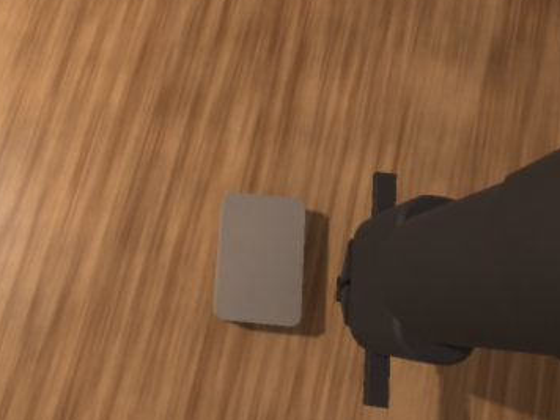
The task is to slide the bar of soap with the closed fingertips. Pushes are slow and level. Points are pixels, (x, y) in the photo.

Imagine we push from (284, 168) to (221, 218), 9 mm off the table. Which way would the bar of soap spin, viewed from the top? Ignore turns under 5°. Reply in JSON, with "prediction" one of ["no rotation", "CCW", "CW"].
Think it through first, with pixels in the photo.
In the photo, it goes mostly left.
The center of mass is at (258, 259).
The push's line passes above the center of mass.
Pushing left, above the center of mass, turns it counterclockwise.
Answer: {"prediction": "CCW"}
